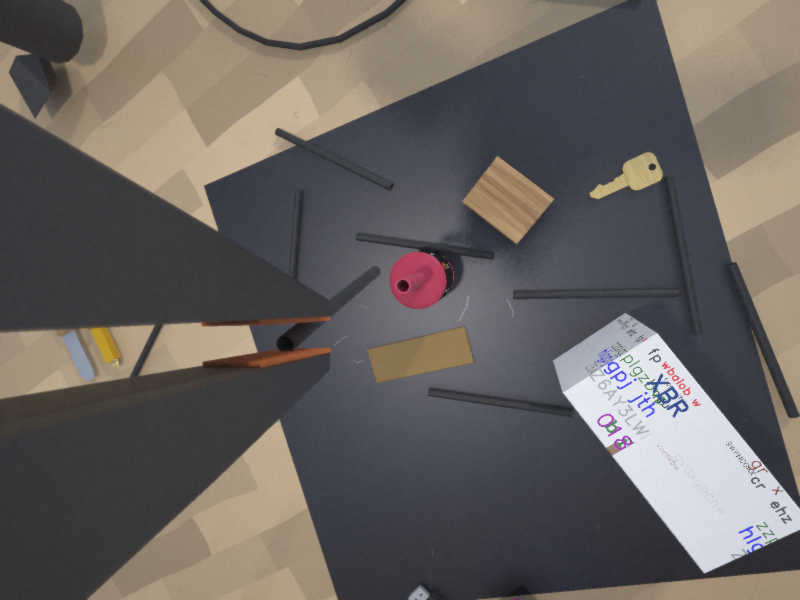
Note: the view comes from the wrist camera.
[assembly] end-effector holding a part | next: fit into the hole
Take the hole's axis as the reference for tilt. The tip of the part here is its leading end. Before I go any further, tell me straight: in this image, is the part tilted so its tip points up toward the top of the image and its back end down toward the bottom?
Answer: Yes
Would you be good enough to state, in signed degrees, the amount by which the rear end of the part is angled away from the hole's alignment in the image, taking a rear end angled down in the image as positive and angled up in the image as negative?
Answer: +9.2°
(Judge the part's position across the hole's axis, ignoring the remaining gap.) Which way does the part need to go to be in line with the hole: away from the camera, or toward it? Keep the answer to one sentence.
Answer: It needs to go toward the camera.
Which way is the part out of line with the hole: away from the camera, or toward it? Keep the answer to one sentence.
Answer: It is out of line away from the camera.
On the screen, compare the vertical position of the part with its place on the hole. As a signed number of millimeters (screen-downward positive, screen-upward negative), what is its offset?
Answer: -10.5 mm
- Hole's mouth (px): (402, 286)
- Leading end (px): (375, 271)
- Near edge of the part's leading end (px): (380, 269)
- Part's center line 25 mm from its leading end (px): (359, 284)
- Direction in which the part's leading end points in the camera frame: [0.22, -0.27, 0.94]
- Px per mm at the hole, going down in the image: 1.9
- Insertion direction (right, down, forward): [0.26, -0.11, 0.96]
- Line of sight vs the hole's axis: 15.0 deg
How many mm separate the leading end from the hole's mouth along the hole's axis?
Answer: Hard to tell from nearly end-on: probably 11 to 36 mm. A look from the side would help.
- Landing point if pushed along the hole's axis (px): (392, 268)
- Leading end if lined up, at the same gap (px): (386, 291)
